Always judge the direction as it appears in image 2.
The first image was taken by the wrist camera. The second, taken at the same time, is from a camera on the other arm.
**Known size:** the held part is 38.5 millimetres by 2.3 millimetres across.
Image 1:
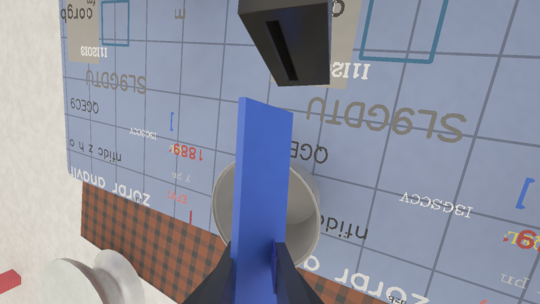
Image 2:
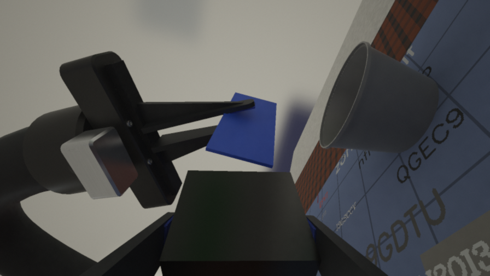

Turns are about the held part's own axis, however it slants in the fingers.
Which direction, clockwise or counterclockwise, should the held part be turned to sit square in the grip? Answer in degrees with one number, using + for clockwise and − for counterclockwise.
-27

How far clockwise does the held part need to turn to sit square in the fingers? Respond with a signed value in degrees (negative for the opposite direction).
-27
